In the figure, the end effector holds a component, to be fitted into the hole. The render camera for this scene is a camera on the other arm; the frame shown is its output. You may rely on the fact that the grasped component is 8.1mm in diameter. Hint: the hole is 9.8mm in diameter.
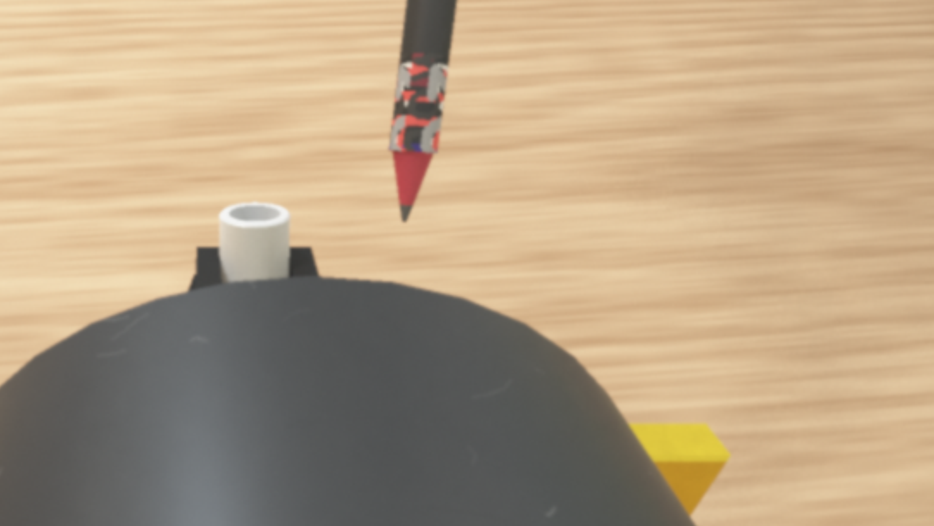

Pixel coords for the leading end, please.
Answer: (404, 222)

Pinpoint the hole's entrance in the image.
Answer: (254, 213)

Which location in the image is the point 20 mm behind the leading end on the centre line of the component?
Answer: (418, 104)

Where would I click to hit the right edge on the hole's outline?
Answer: (281, 214)

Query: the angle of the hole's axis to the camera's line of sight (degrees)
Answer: 71°

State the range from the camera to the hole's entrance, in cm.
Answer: 12.8 cm

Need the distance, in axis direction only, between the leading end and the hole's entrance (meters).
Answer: 0.000 m

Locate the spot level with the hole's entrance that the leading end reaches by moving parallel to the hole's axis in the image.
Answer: (404, 223)

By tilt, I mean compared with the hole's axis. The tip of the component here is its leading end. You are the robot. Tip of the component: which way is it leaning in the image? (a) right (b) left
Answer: b

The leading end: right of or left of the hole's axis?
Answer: right

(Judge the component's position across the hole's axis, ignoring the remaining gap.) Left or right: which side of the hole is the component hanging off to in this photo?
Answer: right

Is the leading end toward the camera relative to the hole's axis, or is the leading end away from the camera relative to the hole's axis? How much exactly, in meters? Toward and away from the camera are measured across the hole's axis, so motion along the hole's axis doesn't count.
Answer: toward, 0.003 m

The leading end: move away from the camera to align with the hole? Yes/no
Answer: yes

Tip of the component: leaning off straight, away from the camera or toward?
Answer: Toward
